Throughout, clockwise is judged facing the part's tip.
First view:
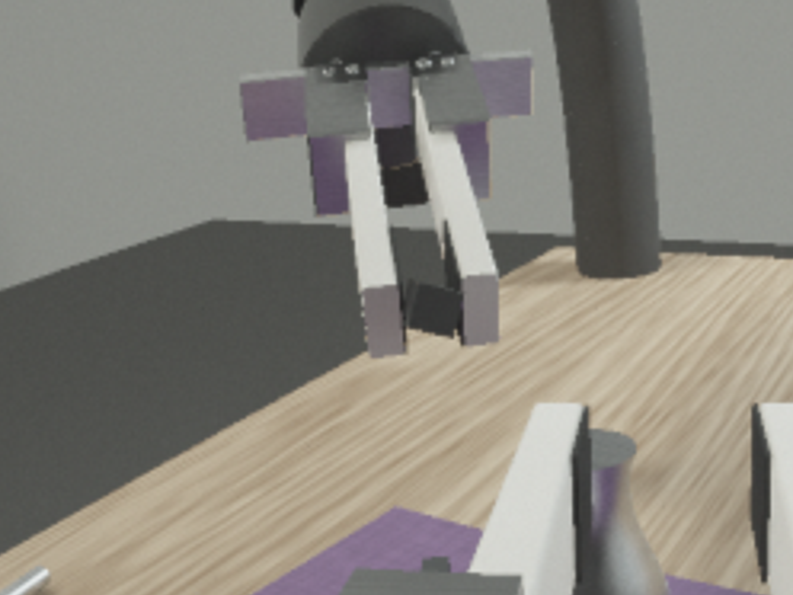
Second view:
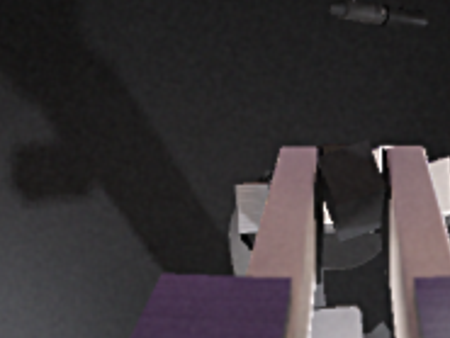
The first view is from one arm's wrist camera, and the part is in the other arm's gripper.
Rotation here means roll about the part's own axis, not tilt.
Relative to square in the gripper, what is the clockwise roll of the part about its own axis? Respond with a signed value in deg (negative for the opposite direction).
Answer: 20
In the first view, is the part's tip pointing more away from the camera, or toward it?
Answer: toward
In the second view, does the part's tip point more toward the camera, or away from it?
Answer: away
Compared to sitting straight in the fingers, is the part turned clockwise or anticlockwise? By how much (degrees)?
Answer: 20° clockwise
